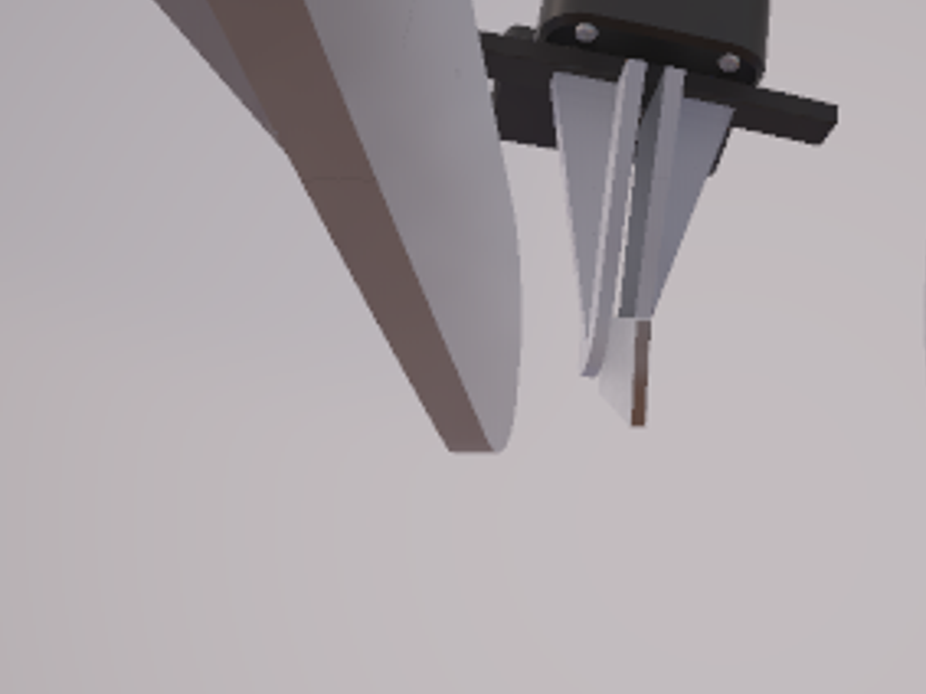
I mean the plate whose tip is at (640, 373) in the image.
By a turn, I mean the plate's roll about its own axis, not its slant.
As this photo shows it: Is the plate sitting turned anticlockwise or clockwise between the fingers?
Anticlockwise
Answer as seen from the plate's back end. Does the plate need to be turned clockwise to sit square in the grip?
No
